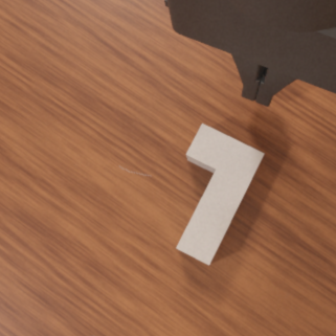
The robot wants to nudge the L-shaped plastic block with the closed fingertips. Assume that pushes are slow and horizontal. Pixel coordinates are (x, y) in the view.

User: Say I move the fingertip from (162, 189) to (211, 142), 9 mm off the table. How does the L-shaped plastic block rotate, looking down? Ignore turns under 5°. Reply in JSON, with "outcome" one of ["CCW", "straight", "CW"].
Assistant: {"outcome": "CW"}
